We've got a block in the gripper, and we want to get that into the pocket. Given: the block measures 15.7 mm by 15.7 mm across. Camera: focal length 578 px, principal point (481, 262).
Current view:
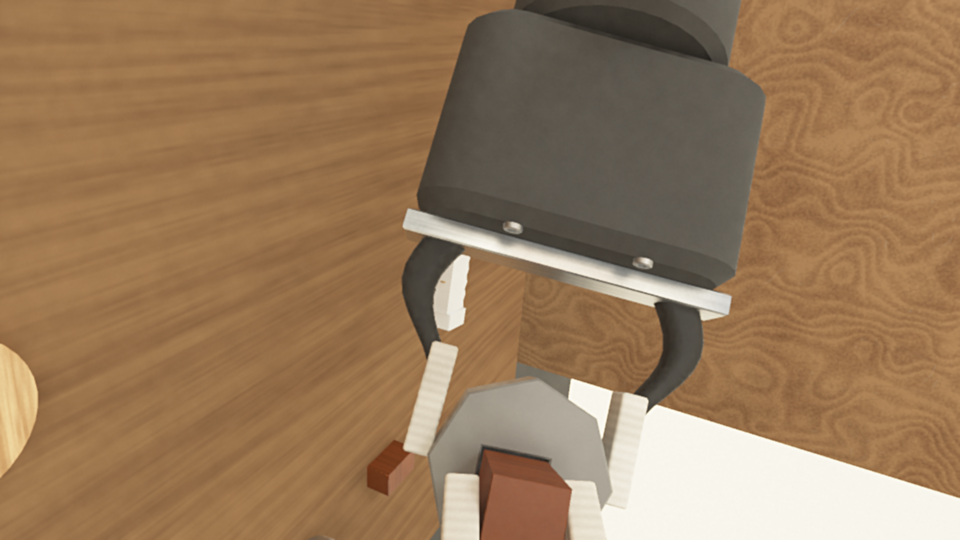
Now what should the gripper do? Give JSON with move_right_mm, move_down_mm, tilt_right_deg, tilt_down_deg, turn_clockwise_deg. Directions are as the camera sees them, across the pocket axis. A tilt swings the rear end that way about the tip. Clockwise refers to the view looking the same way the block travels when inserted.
{"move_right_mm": 0.0, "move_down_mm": 0.0, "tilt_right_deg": 0, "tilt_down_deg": 0, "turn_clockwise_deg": 0}

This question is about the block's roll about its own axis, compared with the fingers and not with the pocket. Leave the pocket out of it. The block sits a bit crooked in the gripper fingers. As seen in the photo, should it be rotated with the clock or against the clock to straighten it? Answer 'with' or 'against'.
against
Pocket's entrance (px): (509, 488)
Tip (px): (509, 489)
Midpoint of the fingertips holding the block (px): (517, 496)
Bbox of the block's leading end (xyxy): [470, 449, 547, 529]
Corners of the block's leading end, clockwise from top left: (484, 449), (547, 462), (535, 529), (470, 516)
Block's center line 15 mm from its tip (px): (516, 505)
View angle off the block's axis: 13.3°
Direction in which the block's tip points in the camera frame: [-0.05, 0.16, 0.99]
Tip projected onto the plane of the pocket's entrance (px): (509, 488)
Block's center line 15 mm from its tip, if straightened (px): (516, 505)
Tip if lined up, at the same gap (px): (509, 489)
